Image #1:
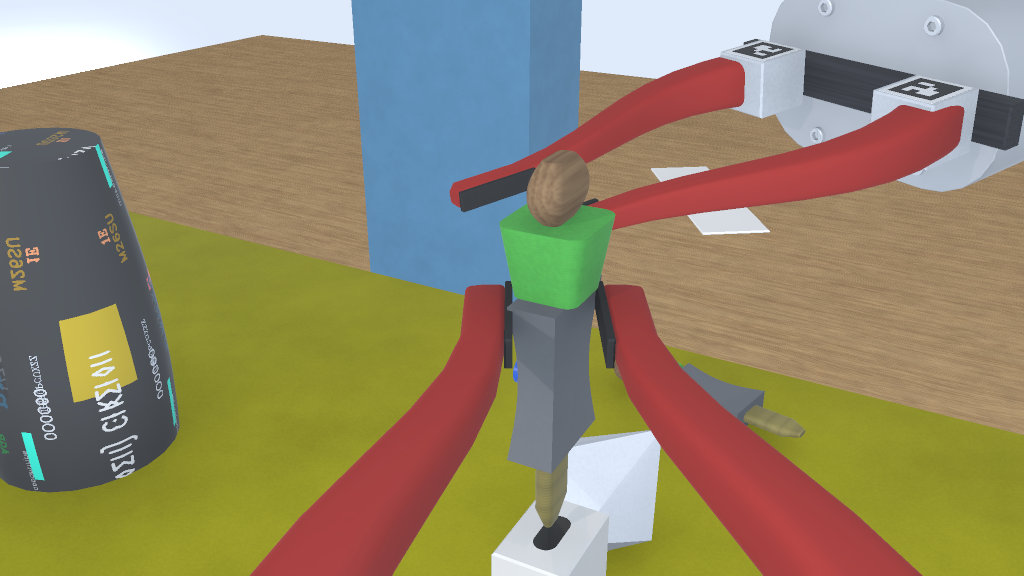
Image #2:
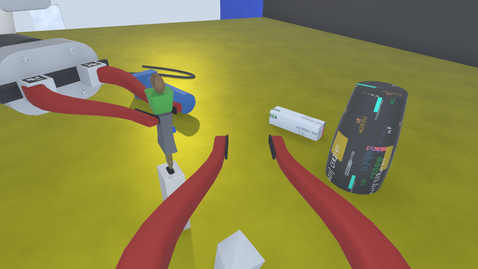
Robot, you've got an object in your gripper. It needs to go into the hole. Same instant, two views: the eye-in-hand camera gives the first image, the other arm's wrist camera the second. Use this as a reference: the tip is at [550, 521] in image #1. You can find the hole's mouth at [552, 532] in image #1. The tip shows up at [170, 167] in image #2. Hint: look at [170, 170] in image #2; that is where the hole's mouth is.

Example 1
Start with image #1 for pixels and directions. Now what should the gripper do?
It's lined up and straight, so slide it straight in.
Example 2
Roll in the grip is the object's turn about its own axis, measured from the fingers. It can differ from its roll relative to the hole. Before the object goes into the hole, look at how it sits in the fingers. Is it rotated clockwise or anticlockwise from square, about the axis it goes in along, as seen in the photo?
It's rotated clockwise from square.
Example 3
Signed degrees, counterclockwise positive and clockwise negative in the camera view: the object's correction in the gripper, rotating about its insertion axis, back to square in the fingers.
27.7°
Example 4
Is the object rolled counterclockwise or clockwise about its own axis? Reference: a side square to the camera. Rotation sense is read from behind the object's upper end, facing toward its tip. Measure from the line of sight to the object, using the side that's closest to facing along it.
clockwise
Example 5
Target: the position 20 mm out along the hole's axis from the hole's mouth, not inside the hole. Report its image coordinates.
[554, 439]
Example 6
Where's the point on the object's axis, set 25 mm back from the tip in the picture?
[553, 402]
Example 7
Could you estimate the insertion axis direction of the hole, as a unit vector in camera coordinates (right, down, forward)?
[0.00, 0.91, 0.42]
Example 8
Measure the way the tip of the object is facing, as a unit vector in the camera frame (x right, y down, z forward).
[0.00, 0.91, 0.42]
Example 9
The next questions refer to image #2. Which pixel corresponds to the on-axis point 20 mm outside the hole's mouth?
[166, 147]
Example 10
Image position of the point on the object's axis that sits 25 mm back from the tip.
[165, 137]
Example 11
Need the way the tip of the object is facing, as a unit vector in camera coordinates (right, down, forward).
[-0.02, 0.85, 0.53]
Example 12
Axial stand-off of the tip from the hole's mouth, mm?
2.4 mm
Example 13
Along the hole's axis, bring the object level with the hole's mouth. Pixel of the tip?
[170, 170]
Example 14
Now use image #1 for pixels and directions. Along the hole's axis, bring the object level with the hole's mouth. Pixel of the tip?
[550, 531]
